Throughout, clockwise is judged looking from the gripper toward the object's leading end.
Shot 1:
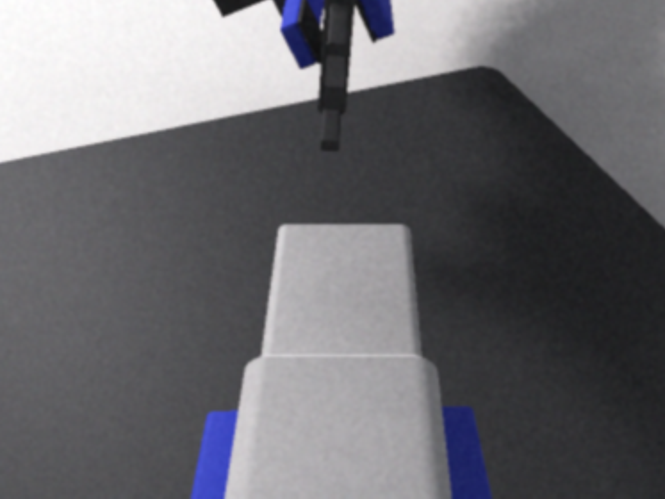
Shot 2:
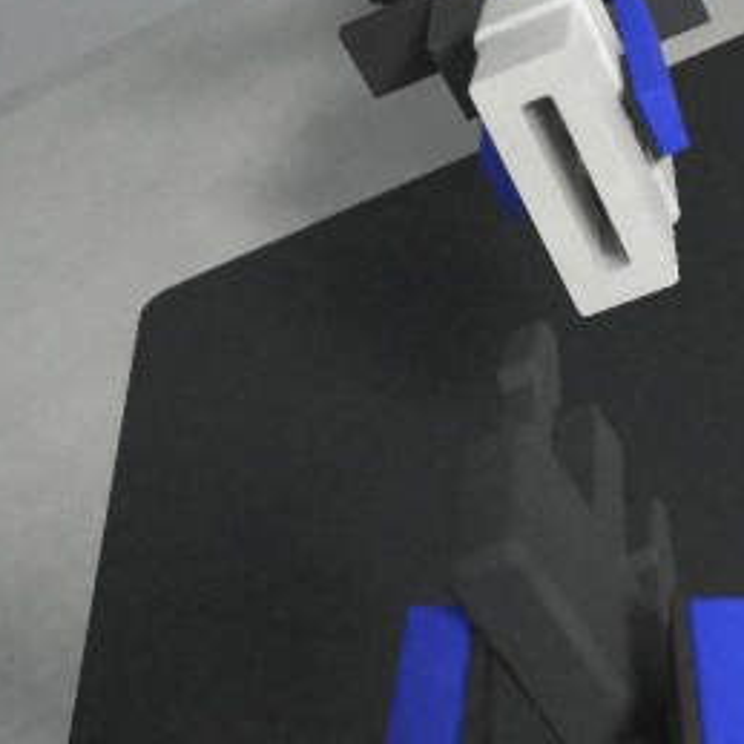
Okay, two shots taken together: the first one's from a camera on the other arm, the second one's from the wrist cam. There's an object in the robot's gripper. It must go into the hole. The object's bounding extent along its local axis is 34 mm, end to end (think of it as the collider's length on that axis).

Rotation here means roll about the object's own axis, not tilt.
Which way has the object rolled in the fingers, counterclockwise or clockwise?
counterclockwise
